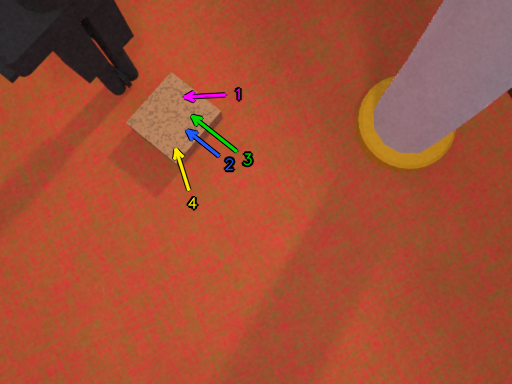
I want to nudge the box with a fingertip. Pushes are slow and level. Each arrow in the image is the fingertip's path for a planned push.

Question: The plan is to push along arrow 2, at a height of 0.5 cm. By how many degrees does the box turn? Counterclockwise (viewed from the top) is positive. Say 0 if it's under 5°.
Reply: 0

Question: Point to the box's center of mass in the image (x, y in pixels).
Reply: (175, 120)
